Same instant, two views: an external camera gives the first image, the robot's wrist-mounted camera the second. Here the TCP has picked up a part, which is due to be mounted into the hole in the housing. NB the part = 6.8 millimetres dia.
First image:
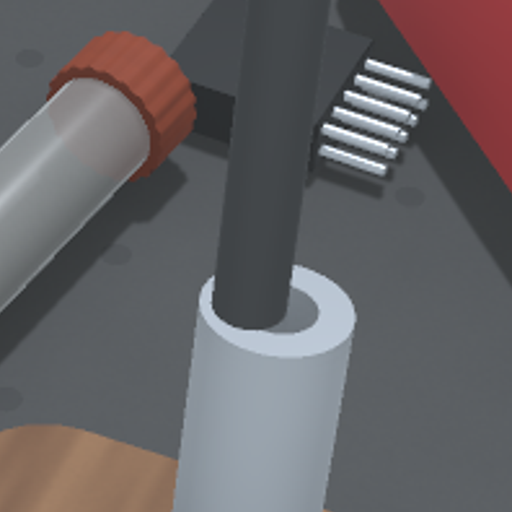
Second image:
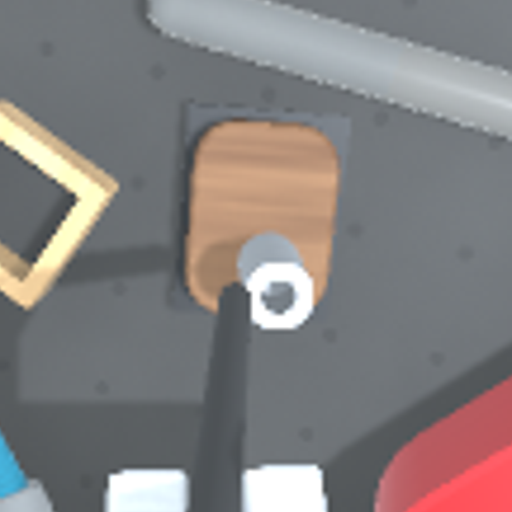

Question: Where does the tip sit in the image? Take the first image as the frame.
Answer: [249, 305]
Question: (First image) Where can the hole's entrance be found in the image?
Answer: [277, 308]
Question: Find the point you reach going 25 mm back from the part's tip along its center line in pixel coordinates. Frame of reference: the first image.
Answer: [278, 77]
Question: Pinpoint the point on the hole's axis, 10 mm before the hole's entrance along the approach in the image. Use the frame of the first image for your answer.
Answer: [290, 221]
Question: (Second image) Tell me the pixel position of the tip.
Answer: [235, 298]
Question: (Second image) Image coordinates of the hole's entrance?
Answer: [279, 296]
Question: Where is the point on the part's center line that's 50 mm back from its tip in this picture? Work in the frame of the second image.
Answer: [228, 368]
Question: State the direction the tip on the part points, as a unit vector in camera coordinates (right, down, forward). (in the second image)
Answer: [0.05, -0.34, 0.94]
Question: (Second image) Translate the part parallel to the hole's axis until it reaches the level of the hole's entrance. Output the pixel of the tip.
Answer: [234, 291]
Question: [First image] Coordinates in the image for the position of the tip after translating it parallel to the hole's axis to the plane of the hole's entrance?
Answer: [240, 364]
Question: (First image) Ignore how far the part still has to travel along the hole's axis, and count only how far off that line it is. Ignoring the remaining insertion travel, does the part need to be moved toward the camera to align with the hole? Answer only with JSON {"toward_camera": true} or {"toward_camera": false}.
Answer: {"toward_camera": false}
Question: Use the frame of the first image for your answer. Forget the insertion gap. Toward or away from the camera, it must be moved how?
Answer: Away from the camera
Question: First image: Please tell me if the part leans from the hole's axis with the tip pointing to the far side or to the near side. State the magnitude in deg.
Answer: far side, 4°
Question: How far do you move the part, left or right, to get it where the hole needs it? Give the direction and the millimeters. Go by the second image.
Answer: 9.5 mm right
